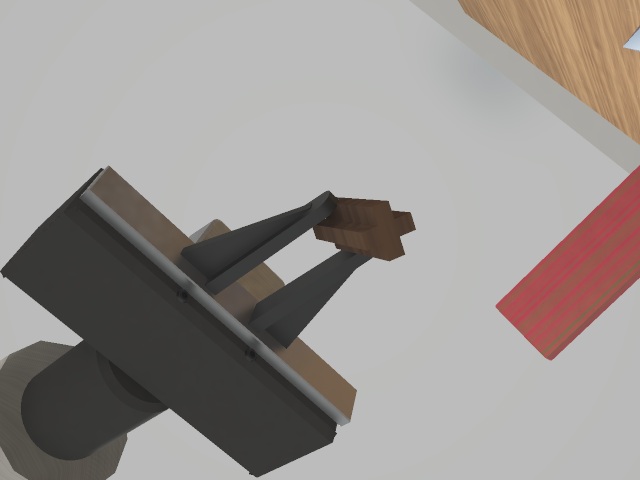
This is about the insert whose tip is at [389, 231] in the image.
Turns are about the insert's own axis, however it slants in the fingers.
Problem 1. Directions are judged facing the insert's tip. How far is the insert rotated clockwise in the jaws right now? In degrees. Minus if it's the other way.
27
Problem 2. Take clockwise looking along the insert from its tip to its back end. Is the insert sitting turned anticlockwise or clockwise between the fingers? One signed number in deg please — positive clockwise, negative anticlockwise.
27
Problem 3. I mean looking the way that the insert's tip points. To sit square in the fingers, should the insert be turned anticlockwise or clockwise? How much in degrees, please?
Clockwise, 27°
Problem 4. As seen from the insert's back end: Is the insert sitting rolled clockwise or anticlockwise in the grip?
Anticlockwise
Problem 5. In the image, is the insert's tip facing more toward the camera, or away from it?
Toward
